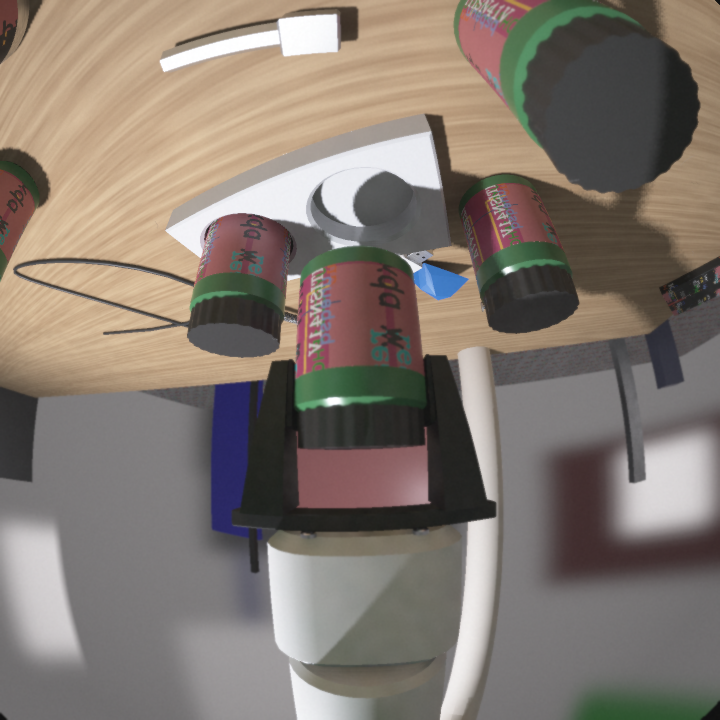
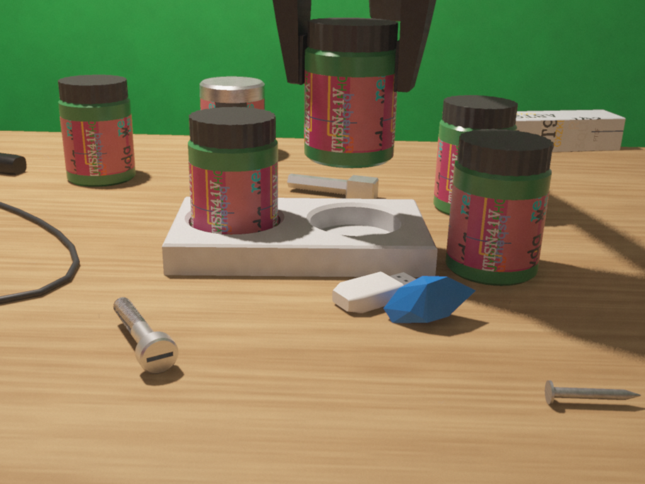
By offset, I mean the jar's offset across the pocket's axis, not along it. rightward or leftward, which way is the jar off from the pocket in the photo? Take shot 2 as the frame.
leftward

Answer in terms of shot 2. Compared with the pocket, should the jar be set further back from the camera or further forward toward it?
Further back

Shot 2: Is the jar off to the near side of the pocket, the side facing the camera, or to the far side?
near

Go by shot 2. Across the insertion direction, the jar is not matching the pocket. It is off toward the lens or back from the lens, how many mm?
Toward the lens, 2.4 mm.
